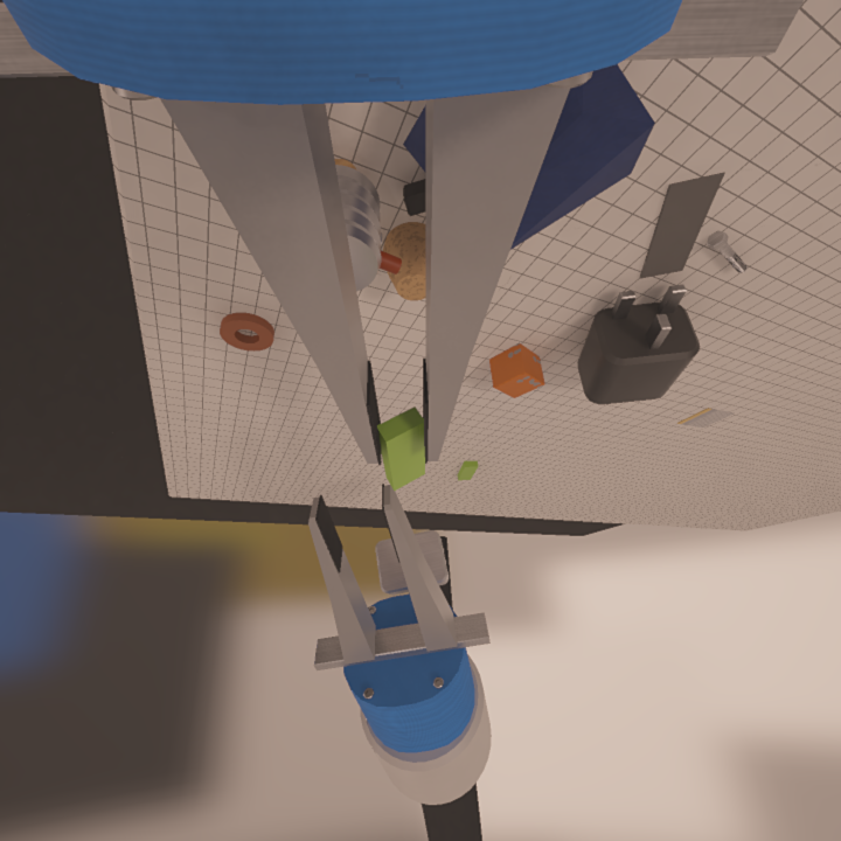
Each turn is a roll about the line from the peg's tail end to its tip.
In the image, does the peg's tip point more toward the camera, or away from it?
Away
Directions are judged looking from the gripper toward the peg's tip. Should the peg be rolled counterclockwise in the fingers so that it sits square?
No
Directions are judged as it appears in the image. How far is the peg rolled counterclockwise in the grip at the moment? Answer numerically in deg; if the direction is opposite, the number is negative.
28
